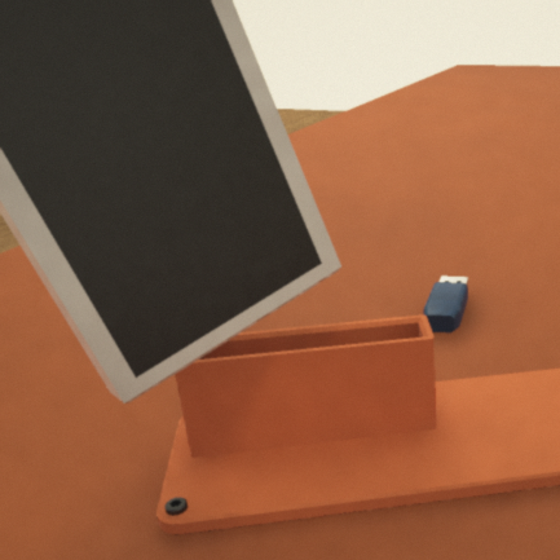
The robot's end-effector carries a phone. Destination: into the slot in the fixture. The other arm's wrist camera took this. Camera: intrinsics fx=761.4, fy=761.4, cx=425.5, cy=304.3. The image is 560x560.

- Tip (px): (234, 329)
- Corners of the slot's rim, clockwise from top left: (188, 341), (418, 319), (423, 335), (183, 359)
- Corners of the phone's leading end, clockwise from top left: (117, 394), (322, 267), (338, 271), (128, 403)
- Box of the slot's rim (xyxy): [183, 319, 423, 359]
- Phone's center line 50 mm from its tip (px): (146, 152)
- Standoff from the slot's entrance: 12.0 mm
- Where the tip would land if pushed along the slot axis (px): (240, 368)
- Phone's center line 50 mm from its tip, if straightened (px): (205, 140)
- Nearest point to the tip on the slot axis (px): (301, 301)
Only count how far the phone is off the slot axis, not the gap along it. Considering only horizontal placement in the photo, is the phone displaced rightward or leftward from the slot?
It's displaced leftward.
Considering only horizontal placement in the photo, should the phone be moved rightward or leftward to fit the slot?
It should be moved rightward.
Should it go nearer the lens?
No
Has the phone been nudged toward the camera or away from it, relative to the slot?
Toward it
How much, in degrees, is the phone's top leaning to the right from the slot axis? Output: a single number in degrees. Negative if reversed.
-16
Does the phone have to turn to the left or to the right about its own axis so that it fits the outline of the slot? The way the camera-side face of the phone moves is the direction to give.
Left
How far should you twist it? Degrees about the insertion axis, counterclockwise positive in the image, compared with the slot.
-32
